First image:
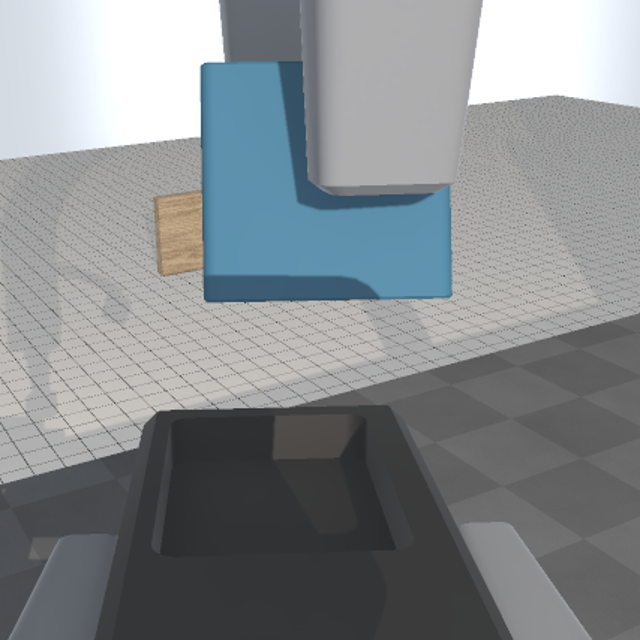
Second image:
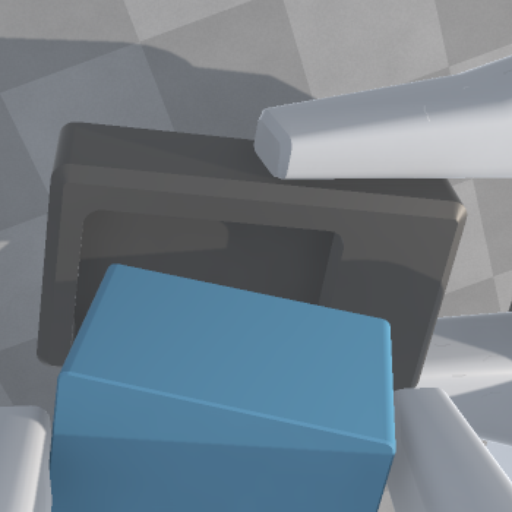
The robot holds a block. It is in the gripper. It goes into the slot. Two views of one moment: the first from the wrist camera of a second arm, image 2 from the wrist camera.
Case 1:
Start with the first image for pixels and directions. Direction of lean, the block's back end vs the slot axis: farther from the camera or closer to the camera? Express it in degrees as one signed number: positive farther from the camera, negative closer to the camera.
12

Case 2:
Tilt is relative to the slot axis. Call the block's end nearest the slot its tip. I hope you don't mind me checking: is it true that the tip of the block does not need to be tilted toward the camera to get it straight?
Yes

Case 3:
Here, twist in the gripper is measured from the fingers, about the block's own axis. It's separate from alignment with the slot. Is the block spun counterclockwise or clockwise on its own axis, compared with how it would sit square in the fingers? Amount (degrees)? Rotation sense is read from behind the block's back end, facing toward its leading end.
9° clockwise

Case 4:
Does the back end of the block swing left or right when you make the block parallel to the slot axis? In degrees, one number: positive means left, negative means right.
-1

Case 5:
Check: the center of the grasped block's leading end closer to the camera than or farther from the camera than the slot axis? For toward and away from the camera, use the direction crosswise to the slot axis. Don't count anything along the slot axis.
closer
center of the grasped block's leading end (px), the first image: (314, 296)
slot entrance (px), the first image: (275, 473)
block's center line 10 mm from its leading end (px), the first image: (312, 203)
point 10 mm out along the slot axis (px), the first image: (274, 389)
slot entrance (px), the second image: (205, 296)
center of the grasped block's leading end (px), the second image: (234, 365)
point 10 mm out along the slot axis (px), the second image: (209, 337)
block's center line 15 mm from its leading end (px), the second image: (217, 447)
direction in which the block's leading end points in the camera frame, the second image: [0.15, -0.40, 0.90]
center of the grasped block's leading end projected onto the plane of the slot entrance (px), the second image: (221, 272)
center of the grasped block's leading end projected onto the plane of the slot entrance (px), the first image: (314, 478)
